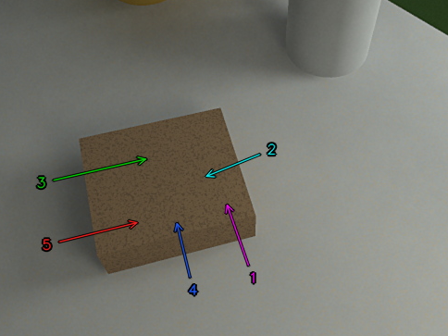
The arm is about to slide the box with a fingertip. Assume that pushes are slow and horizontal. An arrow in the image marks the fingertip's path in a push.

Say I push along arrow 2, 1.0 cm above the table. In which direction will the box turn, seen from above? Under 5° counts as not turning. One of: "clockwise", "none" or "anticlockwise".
none
